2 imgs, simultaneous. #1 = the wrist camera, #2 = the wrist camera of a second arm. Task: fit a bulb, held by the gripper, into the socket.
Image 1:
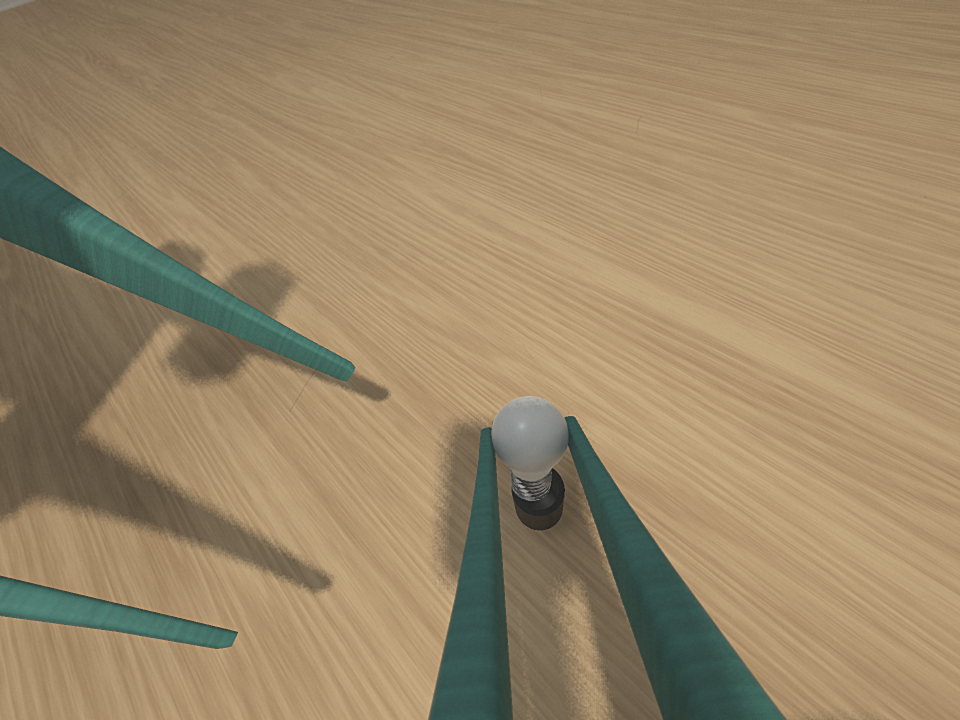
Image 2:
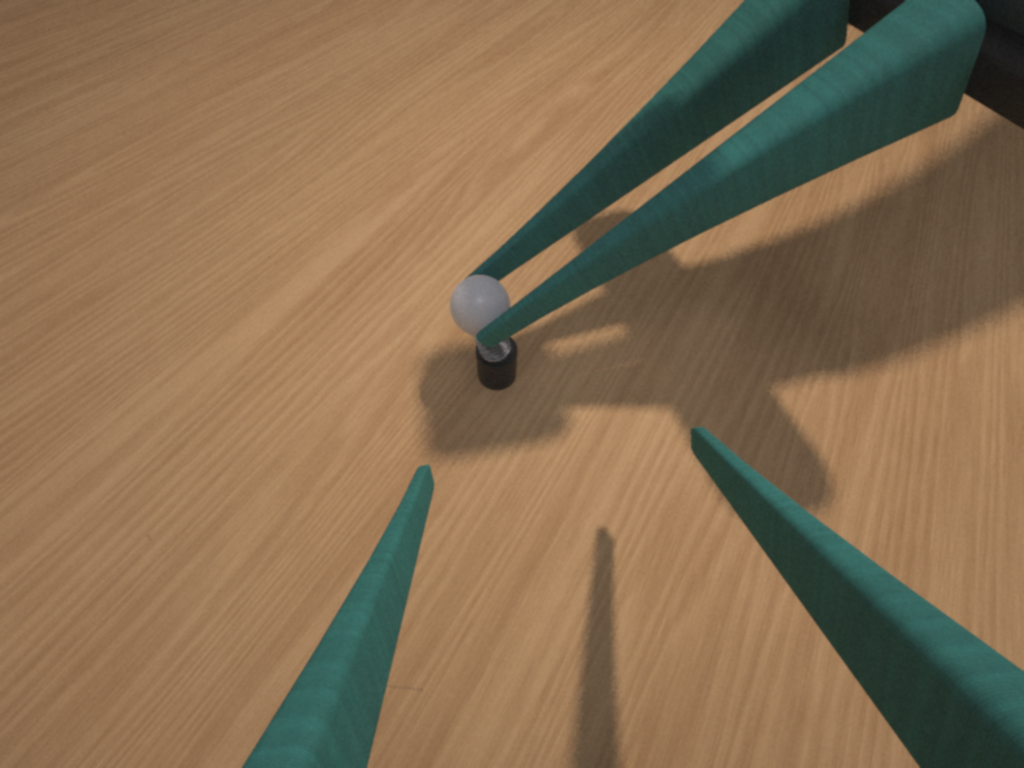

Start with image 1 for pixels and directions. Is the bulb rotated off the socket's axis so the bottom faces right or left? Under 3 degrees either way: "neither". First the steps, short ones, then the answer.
Bottom at (531, 483)
30 mm back along its center line: (529, 421)
If it were straight, that would be at (527, 442)
The difference has a component of 3.4 px right
At about 4.11 px/mm, that's 3.4 / 4.11 = 0.8 mm
Its tail end leans asin(0.8 / 30) = 2° that way, so its bottom points left
=> neither
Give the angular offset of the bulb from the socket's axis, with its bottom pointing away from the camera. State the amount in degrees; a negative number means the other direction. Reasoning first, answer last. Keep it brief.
Bottom at (531, 483)
30 mm back along its center line: (529, 421)
If it were straight, that would be at (527, 442)
The difference has a component of 20.9 px away from the camera
At about 3.75 px/mm, that's 20.9 / 3.75 = 5.6 mm
Its tail end leans asin(5.6 / 30) = 11° that way, so its bottom points toward the camera
=> -11
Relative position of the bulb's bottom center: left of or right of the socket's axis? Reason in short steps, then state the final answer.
Bottom at (531, 483), socket at (537, 488)
Gap along the axis ≈ 2.9 mm
Pushed straight in, it lands at (531, 486)
Its miss has a component of 6.3 px left
Scale that way ≈ 3.32 px/mm
Offset = 6.3 / 3.32 = 1.9 mm
=> left
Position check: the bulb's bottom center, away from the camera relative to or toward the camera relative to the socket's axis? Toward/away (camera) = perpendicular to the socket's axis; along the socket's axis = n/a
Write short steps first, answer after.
Image 1: bottom at (531, 483), socket at (537, 488)
Image 2: bottom at (495, 349), socket at (496, 349)
Let g be the gap along the axis, d the offset away from image 1's camera, and s the offset to the right in image 1
s ≈ -1.9 mm
In image 1 it looks 1.5 mm out along the axis: 0.31 g + 0.95 d + 0.02 s = 1.5
In image 2 it looks 0.1 mm out along the axis: 0.58 g - 0.15 d + 0.8 s = 0.1
Solving: g = 3.0 mm, d = 0.7 mm
=> away
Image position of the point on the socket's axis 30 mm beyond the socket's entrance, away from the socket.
(535, 449)
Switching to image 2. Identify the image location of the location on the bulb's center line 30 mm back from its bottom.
(476, 295)
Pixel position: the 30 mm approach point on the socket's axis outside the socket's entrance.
(495, 294)
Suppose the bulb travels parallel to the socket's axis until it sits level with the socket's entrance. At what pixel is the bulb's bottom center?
(495, 353)
